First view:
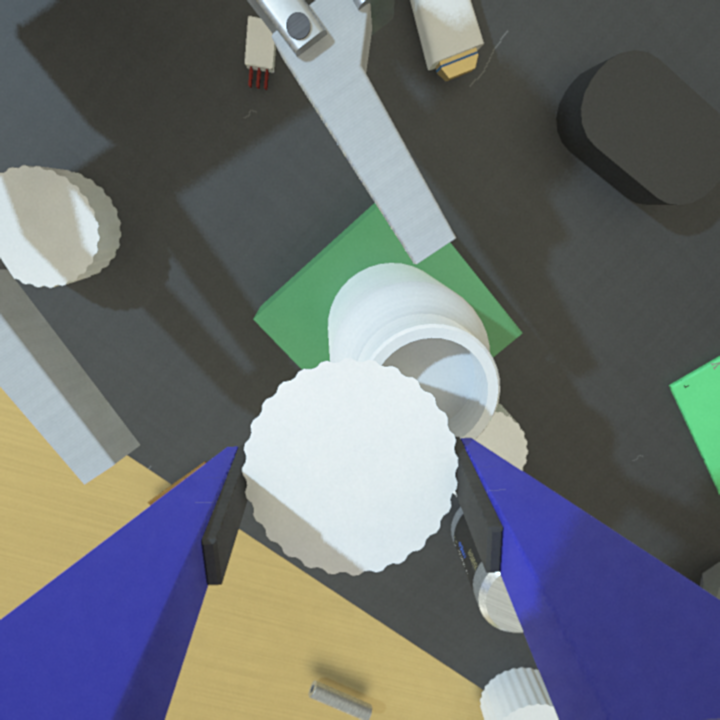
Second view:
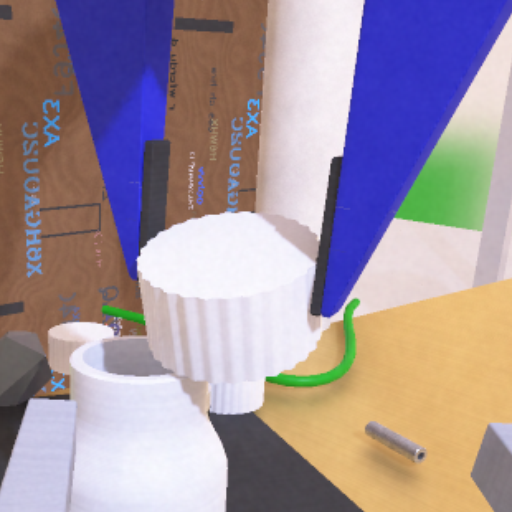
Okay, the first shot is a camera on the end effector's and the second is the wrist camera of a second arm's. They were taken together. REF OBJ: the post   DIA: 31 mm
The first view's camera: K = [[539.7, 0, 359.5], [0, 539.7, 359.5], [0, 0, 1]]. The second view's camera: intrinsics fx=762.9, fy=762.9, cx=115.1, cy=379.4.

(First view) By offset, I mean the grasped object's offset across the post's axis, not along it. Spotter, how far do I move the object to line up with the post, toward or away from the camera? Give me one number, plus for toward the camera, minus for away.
+3.6 mm
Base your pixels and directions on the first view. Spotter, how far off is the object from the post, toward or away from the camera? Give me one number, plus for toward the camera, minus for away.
-3.6 mm
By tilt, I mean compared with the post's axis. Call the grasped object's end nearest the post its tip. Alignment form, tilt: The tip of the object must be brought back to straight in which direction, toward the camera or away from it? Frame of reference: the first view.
The tip must be brought back 17° toward the camera.
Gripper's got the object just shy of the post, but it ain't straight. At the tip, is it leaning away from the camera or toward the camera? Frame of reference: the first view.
Away
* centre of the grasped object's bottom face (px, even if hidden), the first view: [348, 450]
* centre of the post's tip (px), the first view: [430, 395]
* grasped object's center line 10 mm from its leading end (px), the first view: [350, 457]
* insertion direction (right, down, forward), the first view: [-0.07, -0.28, 0.96]
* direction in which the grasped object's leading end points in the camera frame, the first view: [-0.05, 0.03, 1.00]
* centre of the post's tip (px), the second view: [139, 356]
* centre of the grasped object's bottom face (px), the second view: [233, 332]
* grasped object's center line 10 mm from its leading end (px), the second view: [230, 292]
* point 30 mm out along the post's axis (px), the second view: [141, 219]
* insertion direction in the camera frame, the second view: [0.00, 0.93, 0.36]
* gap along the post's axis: 6.4 mm
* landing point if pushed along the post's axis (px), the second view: [231, 360]
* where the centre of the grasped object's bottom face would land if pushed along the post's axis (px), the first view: [347, 437]
